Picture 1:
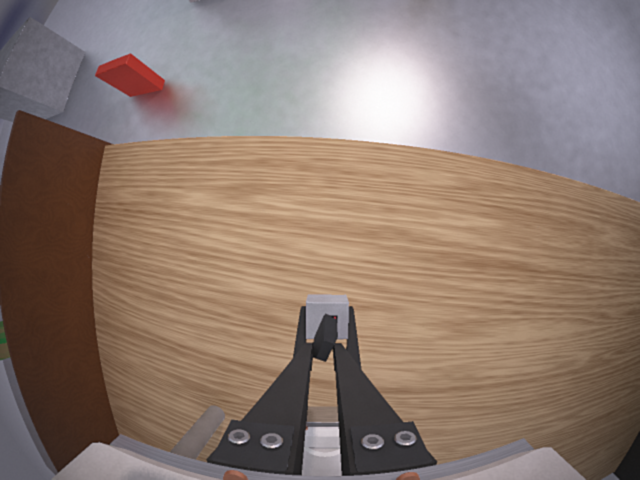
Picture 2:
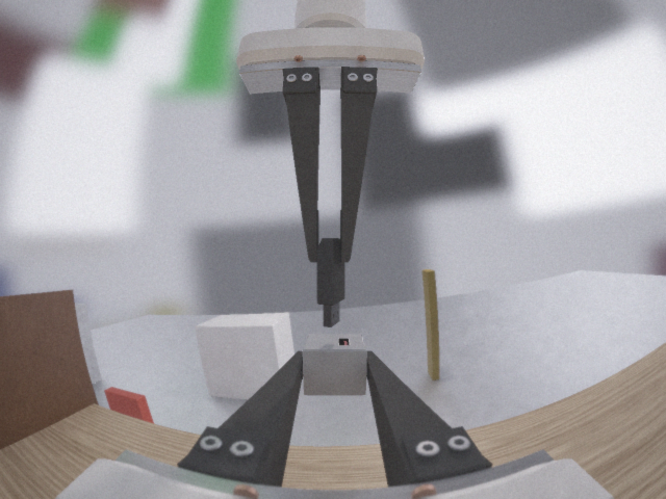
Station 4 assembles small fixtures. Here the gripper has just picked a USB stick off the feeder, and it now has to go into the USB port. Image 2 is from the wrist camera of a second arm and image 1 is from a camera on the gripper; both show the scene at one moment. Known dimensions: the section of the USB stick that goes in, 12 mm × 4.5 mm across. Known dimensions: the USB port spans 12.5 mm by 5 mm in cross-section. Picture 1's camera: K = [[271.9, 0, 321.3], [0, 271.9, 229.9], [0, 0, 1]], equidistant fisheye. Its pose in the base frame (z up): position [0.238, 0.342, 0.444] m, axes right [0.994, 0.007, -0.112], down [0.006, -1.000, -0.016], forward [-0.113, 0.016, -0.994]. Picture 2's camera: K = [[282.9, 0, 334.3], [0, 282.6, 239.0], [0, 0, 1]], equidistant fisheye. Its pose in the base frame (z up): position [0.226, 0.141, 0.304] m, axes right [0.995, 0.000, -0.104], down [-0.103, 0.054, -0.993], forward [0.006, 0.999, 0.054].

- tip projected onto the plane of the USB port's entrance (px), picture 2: [331, 339]
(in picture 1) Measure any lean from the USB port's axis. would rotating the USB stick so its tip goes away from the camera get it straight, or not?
yes
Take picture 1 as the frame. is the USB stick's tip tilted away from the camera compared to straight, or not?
no
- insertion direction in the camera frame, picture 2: [0.00, 1.00, -0.06]
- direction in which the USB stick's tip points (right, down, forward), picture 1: [0.01, -0.03, 1.00]
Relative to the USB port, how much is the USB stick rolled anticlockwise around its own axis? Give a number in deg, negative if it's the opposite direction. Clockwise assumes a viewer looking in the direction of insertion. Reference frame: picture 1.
-21
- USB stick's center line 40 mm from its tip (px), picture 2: [331, 246]
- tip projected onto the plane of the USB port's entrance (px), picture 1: [324, 318]
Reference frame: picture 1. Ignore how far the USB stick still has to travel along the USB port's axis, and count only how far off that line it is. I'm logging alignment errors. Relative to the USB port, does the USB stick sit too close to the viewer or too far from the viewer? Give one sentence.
It sits too close to the viewer.
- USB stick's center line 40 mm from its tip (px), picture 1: [325, 348]
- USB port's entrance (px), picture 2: [343, 342]
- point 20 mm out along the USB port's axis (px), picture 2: [344, 303]
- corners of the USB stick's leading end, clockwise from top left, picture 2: [323, 326], [332, 320], [339, 321], [331, 327]
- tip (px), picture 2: [331, 324]
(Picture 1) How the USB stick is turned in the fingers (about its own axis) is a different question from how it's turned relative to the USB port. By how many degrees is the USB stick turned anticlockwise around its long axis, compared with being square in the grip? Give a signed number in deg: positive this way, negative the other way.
-21
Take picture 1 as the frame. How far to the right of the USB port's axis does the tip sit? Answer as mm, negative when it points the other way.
-6
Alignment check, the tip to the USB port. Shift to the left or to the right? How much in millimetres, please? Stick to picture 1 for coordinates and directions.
right, 6 mm
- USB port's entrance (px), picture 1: [333, 323]
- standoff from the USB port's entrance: 9 mm
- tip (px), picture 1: [324, 322]
